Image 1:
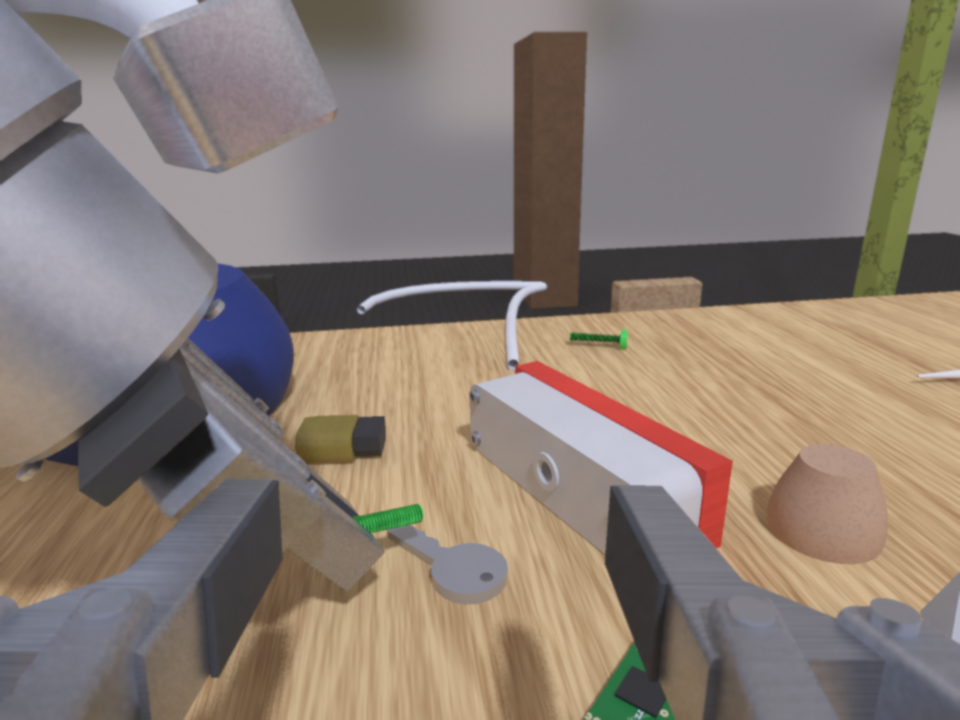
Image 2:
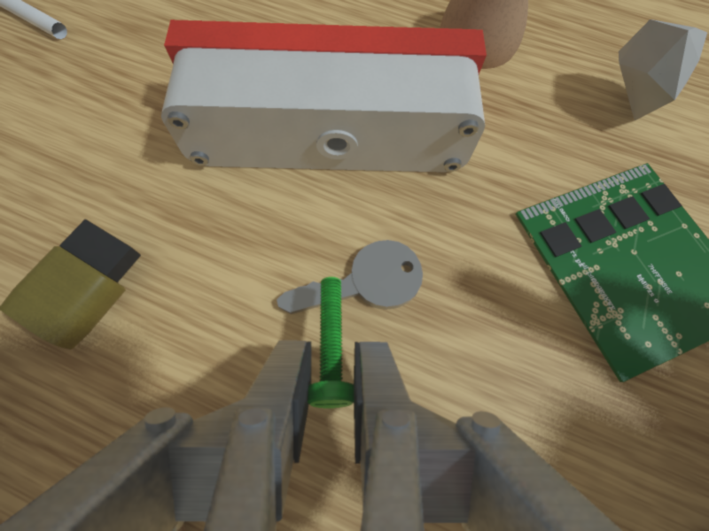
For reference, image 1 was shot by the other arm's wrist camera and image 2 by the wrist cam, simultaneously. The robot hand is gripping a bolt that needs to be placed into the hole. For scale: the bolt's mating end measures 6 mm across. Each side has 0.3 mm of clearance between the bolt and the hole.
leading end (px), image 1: [419, 512]
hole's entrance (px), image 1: [544, 472]
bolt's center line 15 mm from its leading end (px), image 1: [374, 522]
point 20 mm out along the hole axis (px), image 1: [494, 489]
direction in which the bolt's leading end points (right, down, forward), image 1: [0.83, -0.06, 0.55]
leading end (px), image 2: [330, 281]
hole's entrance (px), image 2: [336, 146]
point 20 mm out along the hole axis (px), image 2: [335, 199]
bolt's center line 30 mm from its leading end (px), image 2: [331, 389]
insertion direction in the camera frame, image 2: [0.01, -0.93, 0.36]
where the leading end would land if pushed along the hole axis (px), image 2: [335, 145]
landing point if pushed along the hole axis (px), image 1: [543, 470]
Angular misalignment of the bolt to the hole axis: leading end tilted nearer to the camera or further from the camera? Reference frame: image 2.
further
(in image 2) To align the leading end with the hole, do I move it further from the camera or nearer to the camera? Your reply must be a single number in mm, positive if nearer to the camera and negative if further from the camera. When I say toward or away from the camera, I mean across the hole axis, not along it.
-0.5
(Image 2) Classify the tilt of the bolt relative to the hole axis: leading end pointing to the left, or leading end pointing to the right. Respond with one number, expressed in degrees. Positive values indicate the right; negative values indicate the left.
-2
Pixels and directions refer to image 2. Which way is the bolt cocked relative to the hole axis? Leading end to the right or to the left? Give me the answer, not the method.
left
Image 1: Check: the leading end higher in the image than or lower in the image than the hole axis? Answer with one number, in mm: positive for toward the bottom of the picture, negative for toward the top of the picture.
-0.7
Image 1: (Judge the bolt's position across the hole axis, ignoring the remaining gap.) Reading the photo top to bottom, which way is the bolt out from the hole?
Toward the top
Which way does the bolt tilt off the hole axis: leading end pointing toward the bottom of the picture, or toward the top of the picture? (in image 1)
down
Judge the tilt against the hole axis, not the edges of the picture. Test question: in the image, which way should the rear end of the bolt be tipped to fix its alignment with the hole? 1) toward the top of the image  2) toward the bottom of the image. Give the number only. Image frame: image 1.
2
